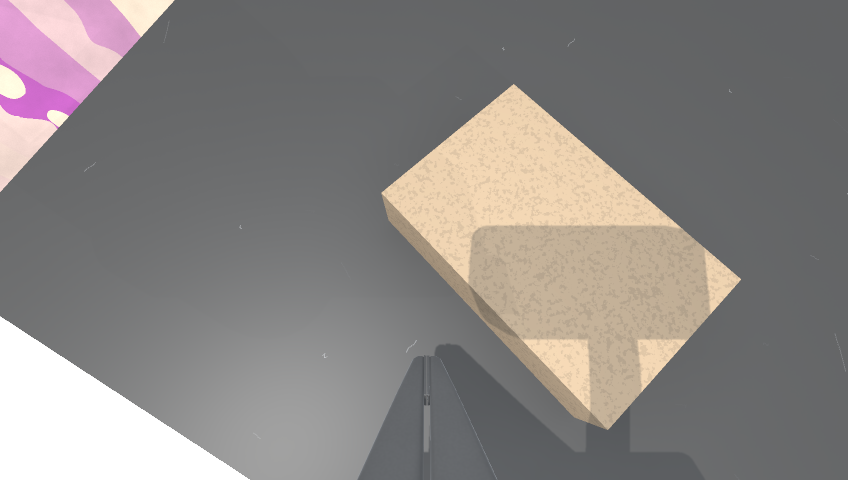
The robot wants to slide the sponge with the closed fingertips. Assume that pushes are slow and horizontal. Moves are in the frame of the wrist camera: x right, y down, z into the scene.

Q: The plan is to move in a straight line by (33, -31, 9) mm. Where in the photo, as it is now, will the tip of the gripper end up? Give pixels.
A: (518, 265)

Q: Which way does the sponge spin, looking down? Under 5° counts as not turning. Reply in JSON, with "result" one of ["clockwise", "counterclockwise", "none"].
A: {"result": "none"}

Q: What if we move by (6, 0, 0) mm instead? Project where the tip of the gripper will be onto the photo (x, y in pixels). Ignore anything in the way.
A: (445, 360)

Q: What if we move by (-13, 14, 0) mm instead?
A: (388, 400)

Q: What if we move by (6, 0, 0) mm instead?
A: (445, 360)

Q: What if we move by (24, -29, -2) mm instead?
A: (498, 274)

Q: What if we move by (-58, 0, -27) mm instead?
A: (211, 390)

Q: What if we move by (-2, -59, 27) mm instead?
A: (422, 193)
